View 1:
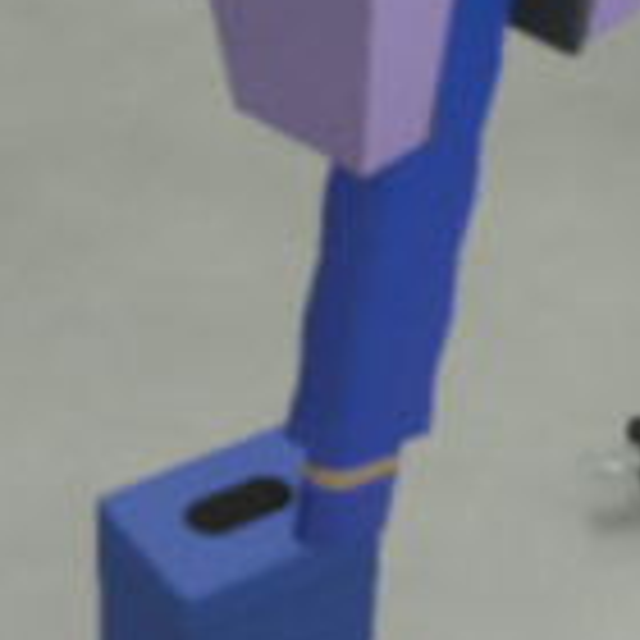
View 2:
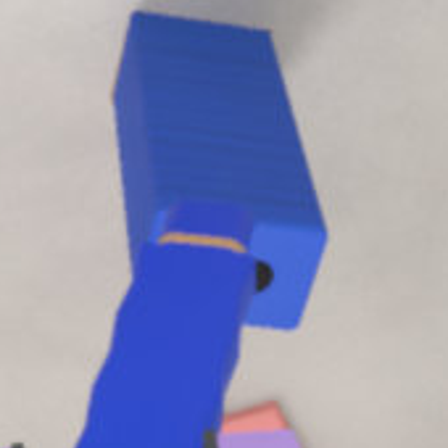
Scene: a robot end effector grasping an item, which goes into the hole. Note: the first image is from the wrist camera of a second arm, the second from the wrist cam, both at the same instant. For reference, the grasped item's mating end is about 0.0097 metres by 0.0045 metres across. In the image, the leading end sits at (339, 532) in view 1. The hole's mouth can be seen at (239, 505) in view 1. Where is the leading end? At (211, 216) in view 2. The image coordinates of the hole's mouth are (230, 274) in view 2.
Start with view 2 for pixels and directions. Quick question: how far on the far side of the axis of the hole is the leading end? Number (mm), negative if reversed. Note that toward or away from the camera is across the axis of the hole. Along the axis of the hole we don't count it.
-9.4
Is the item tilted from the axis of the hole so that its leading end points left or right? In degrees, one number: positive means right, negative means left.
17.0
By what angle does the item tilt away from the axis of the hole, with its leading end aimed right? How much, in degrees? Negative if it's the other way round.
17.0
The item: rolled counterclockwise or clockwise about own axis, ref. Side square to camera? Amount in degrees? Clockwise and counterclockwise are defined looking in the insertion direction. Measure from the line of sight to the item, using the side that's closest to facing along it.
counterclockwise, 13.0 degrees
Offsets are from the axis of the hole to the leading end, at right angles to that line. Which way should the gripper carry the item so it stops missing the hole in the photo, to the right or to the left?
It should carry it to the right.
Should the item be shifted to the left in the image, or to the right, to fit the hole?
It should be shifted to the right.
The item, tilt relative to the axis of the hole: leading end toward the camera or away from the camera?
toward
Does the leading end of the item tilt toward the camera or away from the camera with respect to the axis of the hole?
toward
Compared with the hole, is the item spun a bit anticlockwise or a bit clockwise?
anticlockwise
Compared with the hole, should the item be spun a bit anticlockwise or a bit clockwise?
clockwise
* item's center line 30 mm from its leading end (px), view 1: (401, 186)
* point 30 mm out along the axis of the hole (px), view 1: (246, 211)
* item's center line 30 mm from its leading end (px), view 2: (154, 416)
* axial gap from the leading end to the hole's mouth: 1.5 mm
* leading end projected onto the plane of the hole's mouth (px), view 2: (209, 209)
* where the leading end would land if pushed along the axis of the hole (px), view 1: (338, 545)
